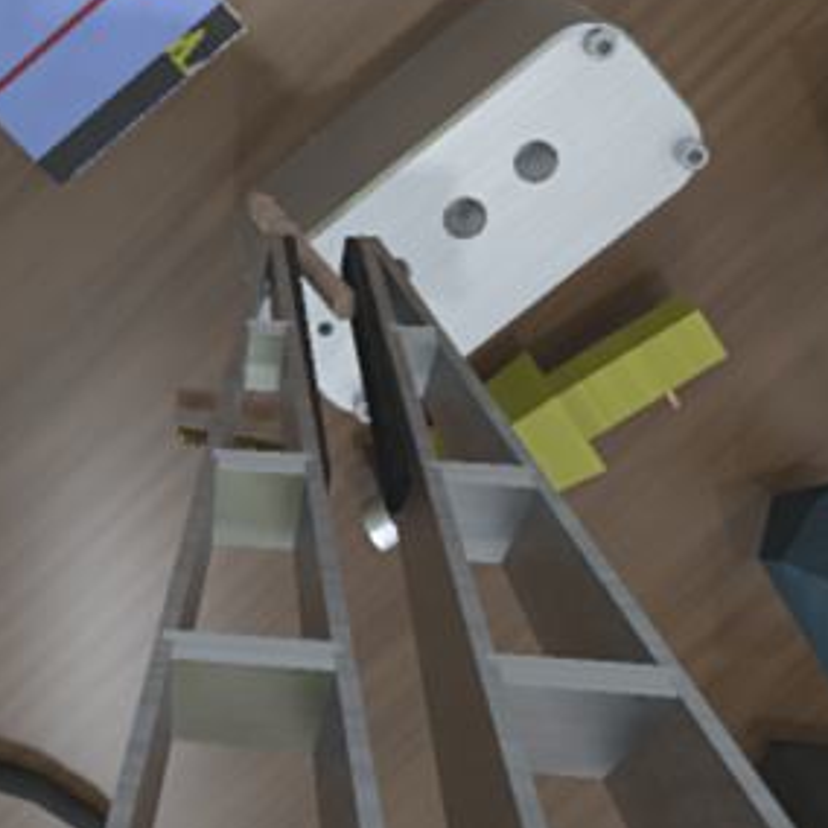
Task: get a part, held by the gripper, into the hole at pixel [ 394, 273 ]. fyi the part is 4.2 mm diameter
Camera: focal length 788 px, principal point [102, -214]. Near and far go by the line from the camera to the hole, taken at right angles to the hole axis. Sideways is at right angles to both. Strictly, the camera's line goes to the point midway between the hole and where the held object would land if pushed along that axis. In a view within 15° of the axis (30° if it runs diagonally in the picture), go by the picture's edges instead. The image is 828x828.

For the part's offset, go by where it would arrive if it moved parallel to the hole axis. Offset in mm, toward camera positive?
24.2 mm
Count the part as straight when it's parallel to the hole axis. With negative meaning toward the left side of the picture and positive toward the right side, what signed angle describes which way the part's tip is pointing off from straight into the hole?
-16°
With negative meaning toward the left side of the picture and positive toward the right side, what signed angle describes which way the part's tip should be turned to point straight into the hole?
+16°
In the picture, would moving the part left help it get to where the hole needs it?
No
